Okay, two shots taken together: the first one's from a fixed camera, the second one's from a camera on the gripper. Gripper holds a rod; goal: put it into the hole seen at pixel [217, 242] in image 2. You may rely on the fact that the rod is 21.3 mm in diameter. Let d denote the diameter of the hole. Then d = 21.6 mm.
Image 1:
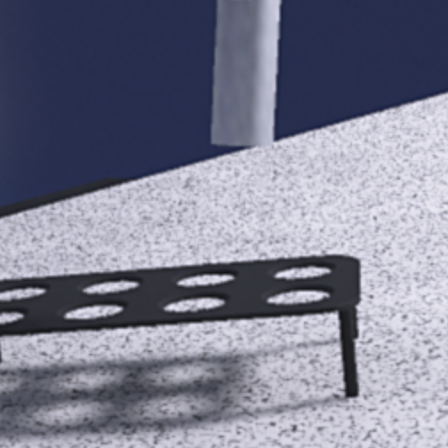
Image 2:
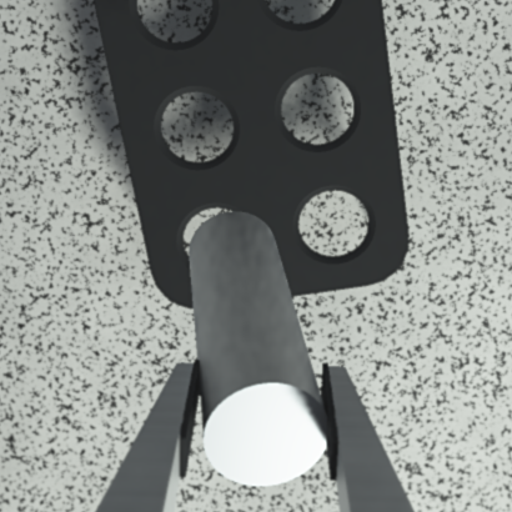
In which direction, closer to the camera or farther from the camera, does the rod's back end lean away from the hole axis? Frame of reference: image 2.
farther

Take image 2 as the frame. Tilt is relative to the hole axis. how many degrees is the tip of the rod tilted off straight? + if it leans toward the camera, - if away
+6°

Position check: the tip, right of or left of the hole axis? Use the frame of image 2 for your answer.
right

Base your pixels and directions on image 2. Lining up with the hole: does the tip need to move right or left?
left
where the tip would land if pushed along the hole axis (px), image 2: (240, 190)
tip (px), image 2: (232, 251)
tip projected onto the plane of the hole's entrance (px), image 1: (255, 289)
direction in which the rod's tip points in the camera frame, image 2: [-0.13, -0.38, 0.91]
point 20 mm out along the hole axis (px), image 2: (213, 266)
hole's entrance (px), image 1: (297, 293)
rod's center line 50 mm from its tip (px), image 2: (255, 372)
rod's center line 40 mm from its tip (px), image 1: (247, 28)
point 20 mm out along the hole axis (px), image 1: (292, 237)

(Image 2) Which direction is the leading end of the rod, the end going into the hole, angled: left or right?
left

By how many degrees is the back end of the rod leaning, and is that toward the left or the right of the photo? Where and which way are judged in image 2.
8°, toward the right.
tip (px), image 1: (241, 144)

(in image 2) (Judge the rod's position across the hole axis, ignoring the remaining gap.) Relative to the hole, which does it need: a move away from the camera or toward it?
away

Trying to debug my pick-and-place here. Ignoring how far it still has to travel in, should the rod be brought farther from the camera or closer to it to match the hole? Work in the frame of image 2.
Farther
